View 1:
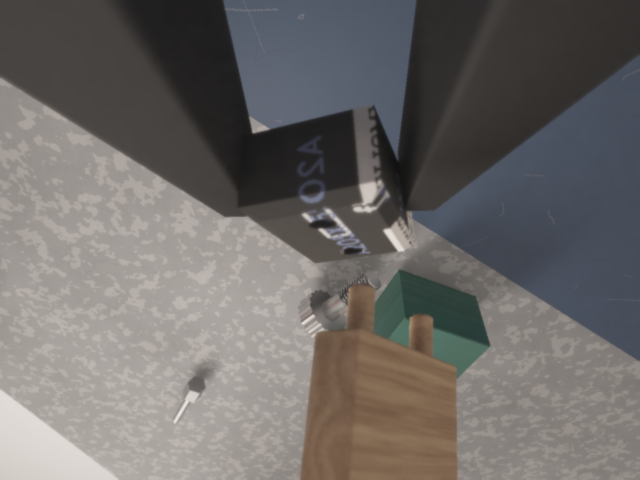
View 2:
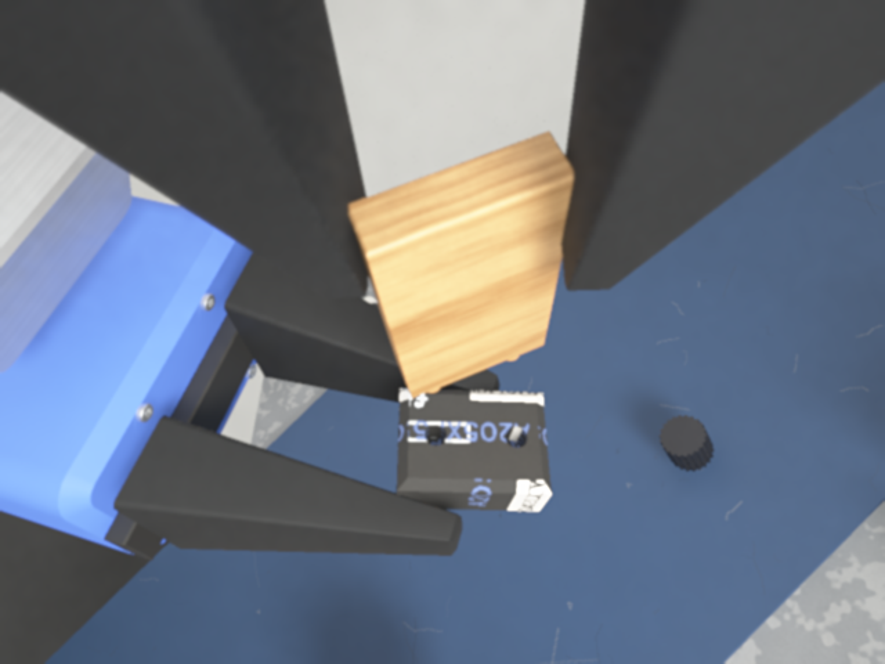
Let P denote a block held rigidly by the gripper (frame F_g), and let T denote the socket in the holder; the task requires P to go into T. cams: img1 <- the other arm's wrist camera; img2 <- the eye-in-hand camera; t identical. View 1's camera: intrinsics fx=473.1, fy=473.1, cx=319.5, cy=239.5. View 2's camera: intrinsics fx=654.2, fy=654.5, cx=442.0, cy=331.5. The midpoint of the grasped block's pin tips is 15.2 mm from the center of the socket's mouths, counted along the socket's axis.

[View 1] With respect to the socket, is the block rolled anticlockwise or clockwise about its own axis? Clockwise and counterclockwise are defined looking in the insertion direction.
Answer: Anticlockwise

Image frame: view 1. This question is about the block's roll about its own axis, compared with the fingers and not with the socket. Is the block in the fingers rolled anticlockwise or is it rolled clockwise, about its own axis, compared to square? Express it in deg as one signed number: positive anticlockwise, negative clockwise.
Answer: 22

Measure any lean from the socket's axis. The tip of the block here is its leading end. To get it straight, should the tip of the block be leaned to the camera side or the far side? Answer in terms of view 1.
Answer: Lean it 6° to the camera side.

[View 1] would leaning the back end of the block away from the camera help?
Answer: yes

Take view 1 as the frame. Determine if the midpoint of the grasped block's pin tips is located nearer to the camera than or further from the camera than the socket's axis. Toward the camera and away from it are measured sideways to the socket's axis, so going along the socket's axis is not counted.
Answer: Nearer

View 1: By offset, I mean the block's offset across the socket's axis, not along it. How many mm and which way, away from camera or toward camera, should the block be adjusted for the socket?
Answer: 5.1 mm away from the camera.

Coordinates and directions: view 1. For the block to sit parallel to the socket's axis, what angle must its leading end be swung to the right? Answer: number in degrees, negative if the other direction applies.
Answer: -8

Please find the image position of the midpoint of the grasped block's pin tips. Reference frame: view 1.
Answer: (394,302)

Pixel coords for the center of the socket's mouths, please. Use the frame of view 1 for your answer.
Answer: (338,238)

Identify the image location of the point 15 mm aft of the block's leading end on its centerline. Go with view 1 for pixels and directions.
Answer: (390,384)

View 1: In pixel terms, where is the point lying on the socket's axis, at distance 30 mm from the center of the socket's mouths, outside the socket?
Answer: (348,387)

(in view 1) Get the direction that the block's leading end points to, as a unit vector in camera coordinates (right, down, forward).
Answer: [0.10, -0.91, 0.40]

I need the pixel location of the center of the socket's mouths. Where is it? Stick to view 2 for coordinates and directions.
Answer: (476,436)

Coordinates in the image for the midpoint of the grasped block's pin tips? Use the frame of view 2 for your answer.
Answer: (471,368)

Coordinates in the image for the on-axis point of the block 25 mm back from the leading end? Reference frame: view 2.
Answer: (468,324)

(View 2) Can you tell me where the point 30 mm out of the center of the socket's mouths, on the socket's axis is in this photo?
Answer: (493,382)

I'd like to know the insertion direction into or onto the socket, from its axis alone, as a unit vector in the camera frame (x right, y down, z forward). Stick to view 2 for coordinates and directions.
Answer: [-0.08, 0.51, 0.86]

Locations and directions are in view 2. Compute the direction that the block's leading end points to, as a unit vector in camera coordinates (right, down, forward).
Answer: [0.06, 0.41, 0.91]

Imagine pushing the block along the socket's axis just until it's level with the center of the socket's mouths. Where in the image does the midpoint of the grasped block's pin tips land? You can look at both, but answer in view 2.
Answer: (464,396)

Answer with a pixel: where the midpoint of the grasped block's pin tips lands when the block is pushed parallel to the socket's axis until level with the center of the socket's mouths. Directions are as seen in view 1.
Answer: (386,226)

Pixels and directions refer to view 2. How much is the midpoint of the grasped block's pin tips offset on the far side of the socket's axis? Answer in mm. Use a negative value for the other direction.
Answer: 9.7

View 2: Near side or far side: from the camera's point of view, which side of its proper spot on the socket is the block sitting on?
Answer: Far side

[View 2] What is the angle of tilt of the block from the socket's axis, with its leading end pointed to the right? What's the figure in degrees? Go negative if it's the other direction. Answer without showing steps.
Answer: 6

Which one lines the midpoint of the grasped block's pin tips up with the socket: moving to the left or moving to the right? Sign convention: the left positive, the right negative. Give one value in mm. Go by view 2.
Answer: -5.6
